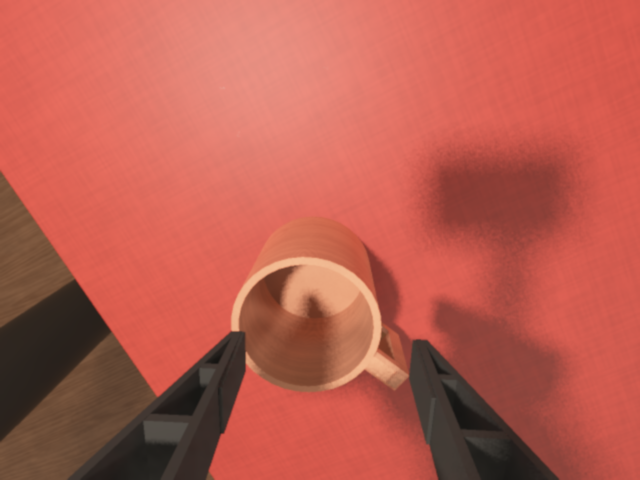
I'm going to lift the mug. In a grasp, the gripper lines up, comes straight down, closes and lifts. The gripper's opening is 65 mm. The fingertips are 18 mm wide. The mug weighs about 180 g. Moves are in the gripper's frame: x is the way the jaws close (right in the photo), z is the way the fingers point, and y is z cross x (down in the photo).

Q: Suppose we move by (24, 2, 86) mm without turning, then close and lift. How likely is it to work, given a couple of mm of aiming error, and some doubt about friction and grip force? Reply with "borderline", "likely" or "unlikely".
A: likely
